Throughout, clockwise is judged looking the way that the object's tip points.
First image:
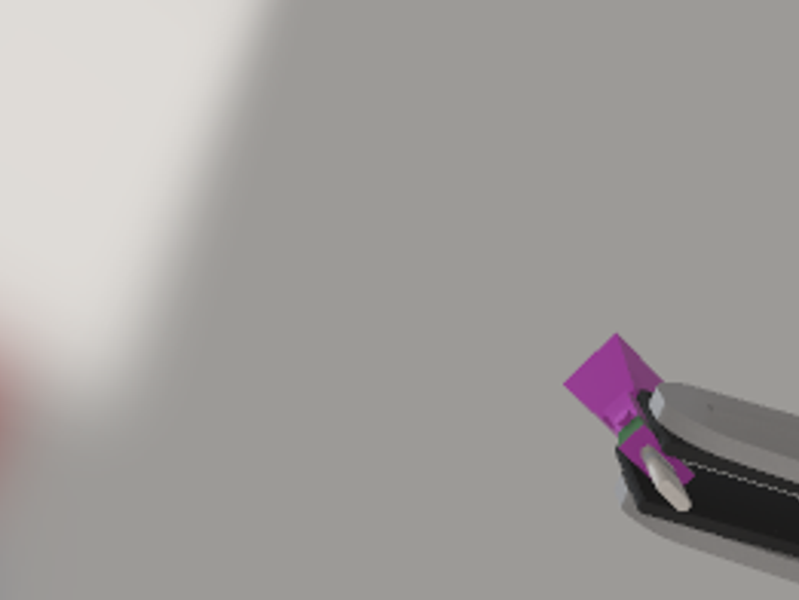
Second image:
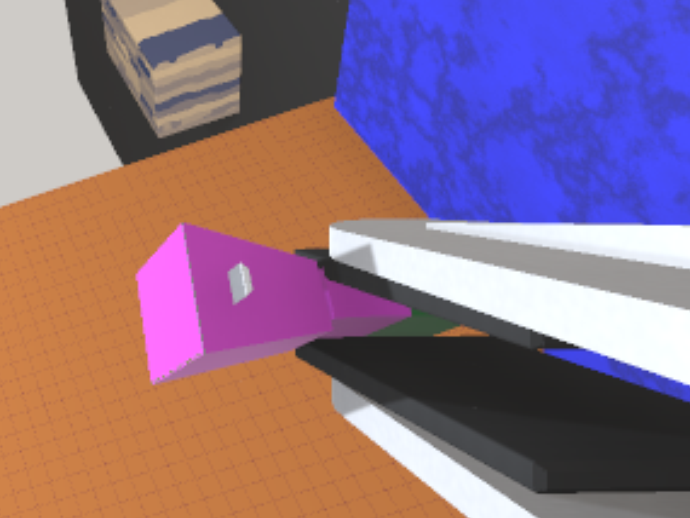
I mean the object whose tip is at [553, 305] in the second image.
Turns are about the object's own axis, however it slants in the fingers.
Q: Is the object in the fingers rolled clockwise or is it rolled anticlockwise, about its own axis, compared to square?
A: anticlockwise

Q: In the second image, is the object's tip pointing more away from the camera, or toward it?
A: away

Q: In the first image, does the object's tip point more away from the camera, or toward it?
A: toward
